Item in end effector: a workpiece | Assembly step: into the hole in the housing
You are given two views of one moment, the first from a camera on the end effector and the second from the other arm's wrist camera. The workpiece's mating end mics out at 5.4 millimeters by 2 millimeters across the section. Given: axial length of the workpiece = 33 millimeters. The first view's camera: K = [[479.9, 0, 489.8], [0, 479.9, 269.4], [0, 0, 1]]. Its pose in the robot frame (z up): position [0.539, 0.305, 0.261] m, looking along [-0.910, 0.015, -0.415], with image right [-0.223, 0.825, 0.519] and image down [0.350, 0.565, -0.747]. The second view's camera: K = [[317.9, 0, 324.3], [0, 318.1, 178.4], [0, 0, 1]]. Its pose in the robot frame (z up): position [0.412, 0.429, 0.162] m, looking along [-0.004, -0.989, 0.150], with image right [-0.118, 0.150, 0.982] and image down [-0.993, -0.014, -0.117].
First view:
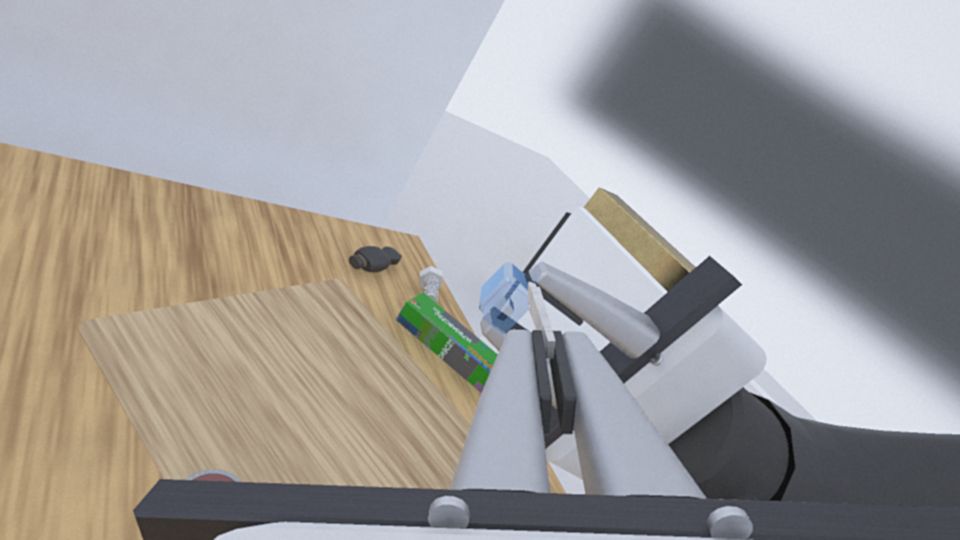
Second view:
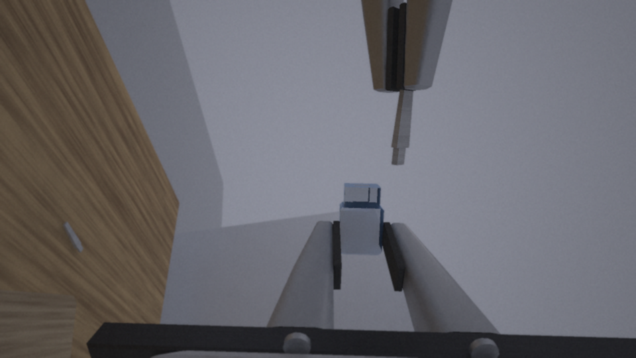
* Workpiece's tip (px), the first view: (531, 290)
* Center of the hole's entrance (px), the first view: (505, 313)
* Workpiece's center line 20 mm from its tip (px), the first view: (542, 322)
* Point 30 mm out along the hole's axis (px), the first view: (506, 366)
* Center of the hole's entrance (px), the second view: (361, 185)
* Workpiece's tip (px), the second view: (398, 164)
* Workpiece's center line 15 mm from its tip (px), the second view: (403, 122)
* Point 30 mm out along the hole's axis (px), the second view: (365, 99)
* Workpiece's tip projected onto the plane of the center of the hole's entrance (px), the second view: (397, 185)
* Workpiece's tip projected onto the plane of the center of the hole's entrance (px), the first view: (529, 280)
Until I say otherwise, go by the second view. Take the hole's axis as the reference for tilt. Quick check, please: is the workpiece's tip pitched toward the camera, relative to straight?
No
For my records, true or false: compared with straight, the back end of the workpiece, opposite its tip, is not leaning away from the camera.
True
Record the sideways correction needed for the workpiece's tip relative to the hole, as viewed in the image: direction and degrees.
Right, 3°
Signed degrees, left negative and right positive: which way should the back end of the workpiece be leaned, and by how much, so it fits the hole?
-3°
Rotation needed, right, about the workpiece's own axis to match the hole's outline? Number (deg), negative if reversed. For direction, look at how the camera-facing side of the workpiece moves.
-41
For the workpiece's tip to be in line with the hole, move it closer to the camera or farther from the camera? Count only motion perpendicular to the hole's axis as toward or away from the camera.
Closer
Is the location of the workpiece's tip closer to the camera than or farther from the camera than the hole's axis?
Farther
